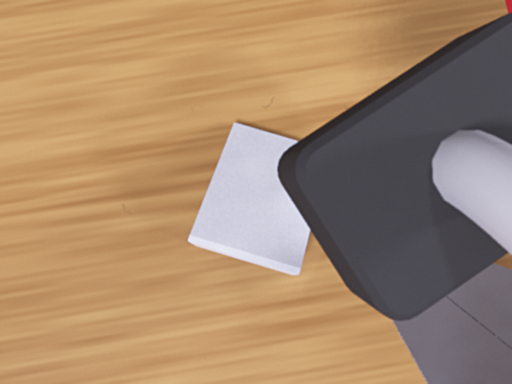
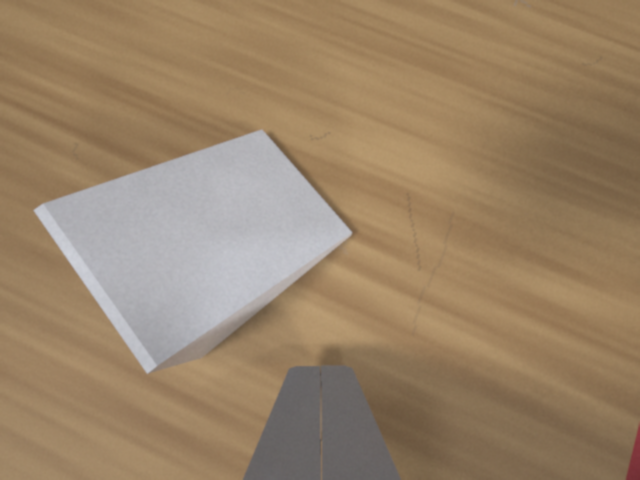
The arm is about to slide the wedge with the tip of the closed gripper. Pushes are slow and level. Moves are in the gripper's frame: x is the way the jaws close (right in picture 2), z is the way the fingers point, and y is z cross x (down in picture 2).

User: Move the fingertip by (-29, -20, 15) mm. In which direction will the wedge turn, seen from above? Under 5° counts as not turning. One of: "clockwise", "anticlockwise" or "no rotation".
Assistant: clockwise
